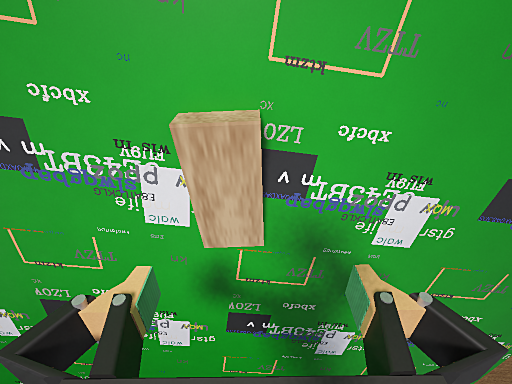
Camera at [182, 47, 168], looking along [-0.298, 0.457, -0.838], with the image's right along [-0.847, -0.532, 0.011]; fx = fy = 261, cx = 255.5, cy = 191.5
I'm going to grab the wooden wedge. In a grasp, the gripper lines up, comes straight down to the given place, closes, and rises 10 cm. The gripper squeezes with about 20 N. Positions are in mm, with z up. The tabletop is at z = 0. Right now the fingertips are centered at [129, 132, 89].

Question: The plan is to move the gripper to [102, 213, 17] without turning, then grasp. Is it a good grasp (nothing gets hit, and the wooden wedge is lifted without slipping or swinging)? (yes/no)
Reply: no
